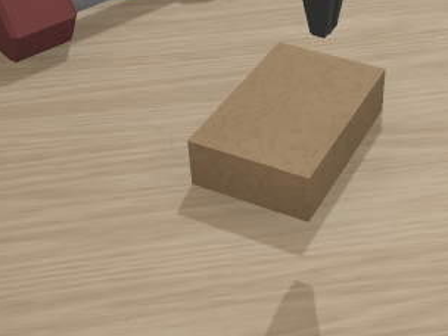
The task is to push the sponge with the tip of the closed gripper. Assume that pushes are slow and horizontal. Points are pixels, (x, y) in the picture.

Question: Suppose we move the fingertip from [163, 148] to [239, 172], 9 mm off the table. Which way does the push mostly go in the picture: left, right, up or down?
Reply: right

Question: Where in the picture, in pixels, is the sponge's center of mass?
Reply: [292, 124]

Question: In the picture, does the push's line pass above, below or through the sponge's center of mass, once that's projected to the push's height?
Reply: Below it

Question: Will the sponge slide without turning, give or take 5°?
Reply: No.
